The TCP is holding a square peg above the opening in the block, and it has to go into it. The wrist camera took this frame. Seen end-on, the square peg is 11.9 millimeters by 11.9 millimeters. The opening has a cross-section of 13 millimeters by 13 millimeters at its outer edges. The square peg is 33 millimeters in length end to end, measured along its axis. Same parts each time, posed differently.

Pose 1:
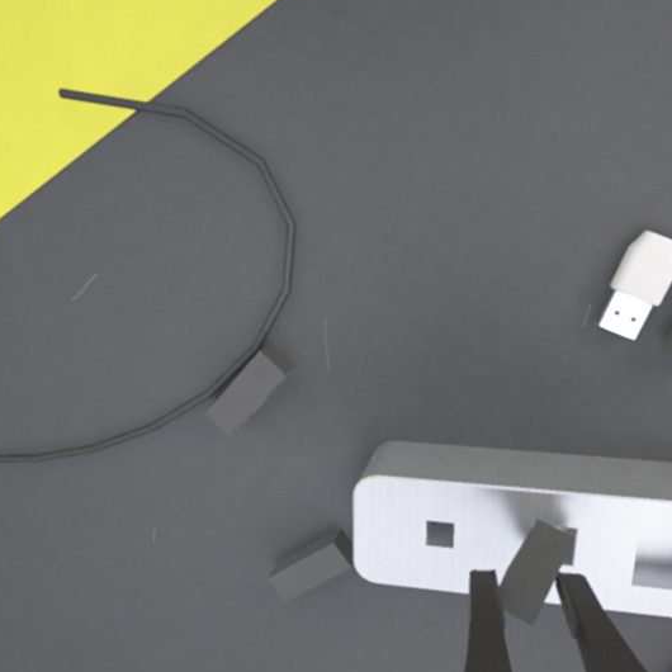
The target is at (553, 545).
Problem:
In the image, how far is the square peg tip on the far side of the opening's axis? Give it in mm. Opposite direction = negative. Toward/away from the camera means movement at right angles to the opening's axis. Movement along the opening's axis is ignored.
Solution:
-3.5
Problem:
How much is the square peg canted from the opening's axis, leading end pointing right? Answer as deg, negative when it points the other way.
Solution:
15
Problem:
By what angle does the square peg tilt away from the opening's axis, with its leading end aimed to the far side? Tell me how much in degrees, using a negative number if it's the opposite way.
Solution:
5
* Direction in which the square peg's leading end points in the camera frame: [0.44, -0.25, 0.86]

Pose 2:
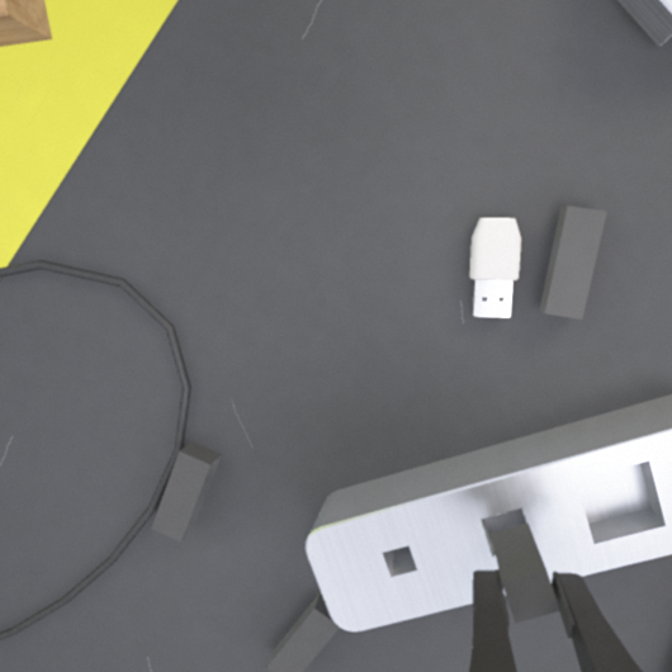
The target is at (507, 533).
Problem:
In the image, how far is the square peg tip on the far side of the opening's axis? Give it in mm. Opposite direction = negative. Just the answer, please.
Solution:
2.8
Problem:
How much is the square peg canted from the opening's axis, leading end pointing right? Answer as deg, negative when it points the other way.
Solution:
-1
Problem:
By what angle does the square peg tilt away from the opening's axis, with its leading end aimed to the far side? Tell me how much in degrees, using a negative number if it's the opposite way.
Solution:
3
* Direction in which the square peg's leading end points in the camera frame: [0.07, -0.20, 0.98]

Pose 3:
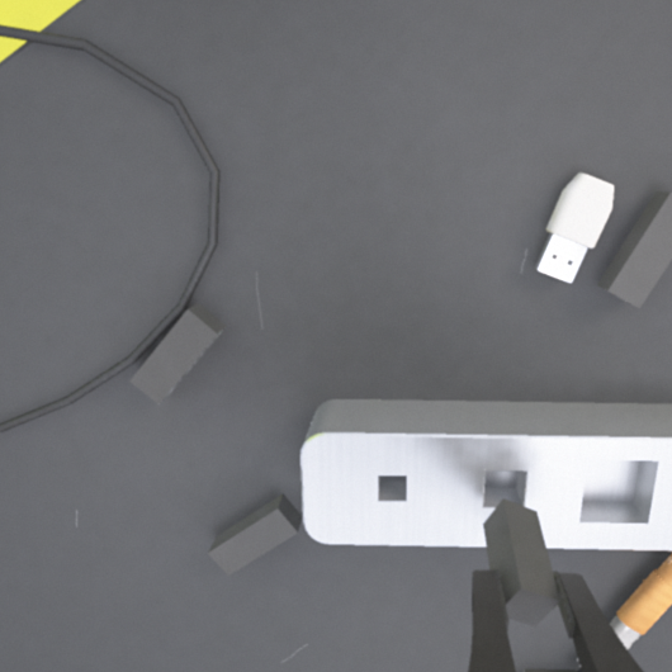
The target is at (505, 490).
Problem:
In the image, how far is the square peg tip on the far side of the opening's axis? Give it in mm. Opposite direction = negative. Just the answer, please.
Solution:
3.8
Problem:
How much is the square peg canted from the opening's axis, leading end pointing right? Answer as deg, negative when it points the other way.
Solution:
5
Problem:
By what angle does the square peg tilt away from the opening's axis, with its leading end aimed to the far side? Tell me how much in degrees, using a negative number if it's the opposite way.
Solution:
-15
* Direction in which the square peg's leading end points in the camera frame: [0.01, -0.59, 0.81]

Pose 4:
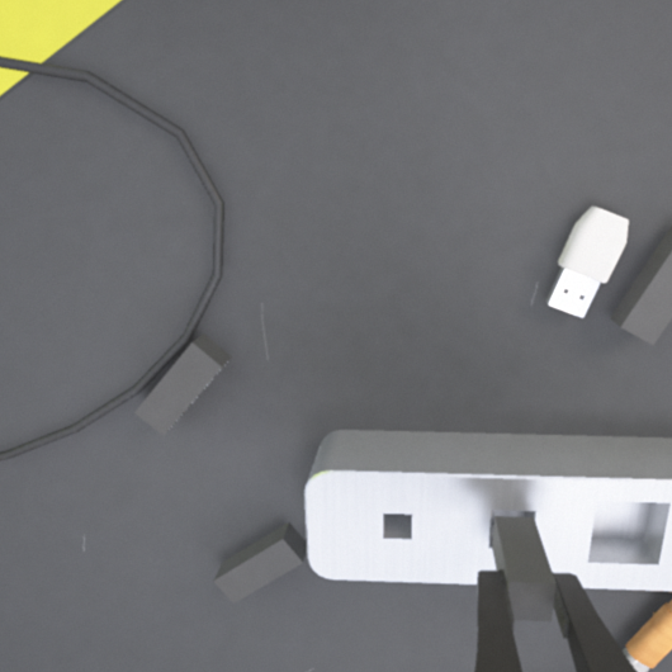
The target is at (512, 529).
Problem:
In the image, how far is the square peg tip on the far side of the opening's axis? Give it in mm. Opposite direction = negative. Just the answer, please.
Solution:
0.0
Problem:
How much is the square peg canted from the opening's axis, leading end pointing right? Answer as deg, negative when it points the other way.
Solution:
0
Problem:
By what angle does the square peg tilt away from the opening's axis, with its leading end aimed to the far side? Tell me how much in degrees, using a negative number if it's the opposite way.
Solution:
0
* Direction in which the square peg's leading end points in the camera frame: [0.04, -0.36, 0.93]

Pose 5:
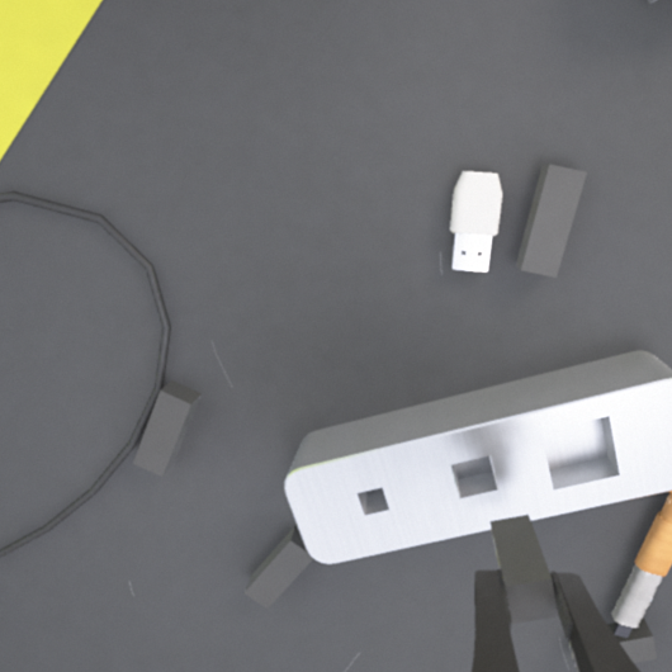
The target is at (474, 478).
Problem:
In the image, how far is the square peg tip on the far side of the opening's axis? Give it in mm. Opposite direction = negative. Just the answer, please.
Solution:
9.8
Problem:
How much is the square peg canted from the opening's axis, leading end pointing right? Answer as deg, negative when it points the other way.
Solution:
-1
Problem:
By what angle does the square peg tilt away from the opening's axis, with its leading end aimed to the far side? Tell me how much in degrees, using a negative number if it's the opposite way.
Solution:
0
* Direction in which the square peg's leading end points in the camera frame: [0.03, -0.36, 0.93]

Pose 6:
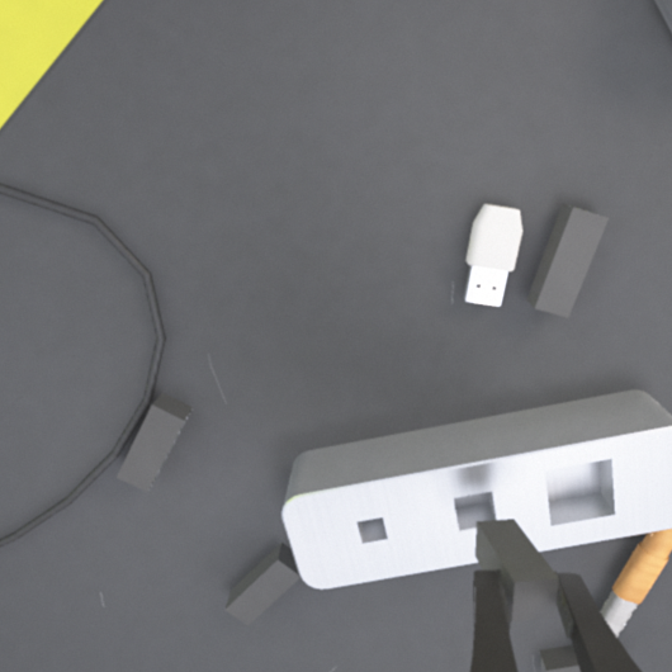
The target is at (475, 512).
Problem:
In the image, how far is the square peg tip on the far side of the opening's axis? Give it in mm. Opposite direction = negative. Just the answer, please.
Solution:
-2.5
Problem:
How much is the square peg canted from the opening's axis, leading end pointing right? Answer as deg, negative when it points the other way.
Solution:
-9
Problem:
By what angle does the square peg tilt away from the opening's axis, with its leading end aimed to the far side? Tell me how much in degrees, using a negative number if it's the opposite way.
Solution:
2
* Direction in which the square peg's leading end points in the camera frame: [-0.17, -0.32, 0.93]

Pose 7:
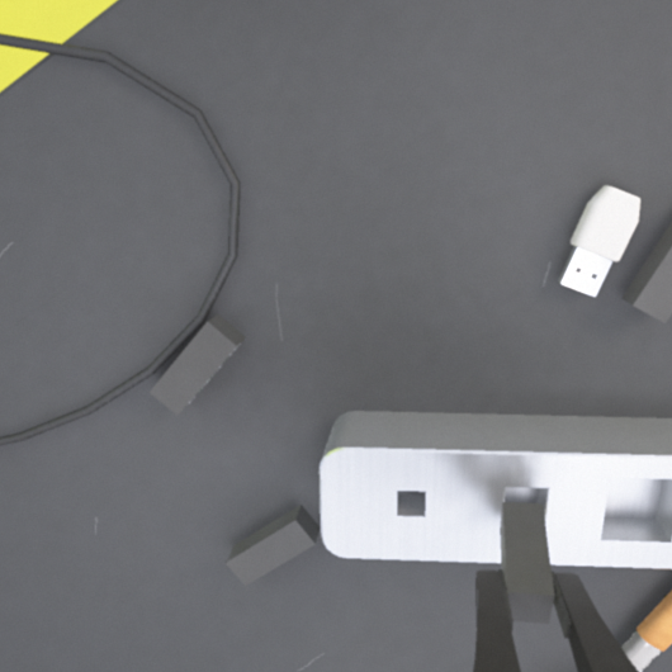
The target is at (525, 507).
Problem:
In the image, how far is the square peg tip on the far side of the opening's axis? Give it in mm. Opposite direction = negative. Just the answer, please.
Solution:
-0.9
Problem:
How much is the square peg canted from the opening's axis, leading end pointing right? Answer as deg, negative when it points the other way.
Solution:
9
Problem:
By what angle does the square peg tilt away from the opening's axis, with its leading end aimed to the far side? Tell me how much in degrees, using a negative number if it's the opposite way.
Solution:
-14
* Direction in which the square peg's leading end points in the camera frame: [0.11, -0.60, 0.80]

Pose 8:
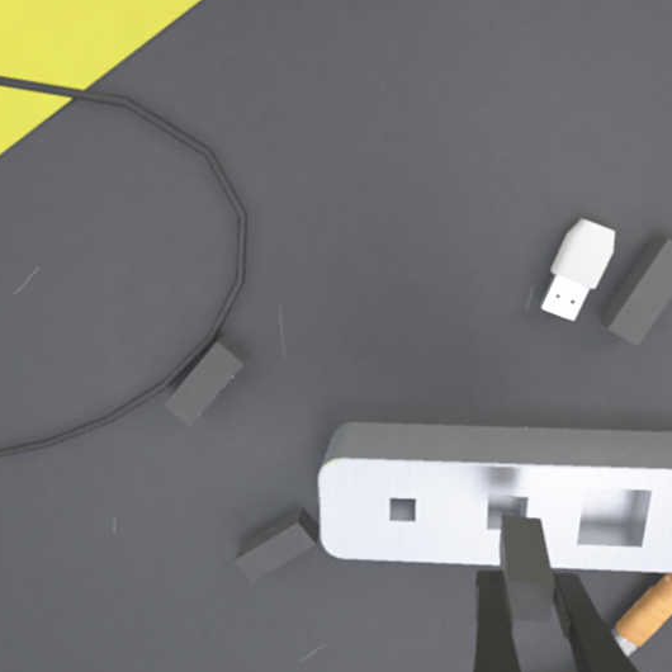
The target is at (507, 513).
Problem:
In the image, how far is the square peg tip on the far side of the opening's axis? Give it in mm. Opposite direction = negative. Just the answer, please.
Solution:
-4.6
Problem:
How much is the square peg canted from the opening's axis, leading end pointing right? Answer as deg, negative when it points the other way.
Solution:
3
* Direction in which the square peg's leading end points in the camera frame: [0.12, -0.37, 0.92]
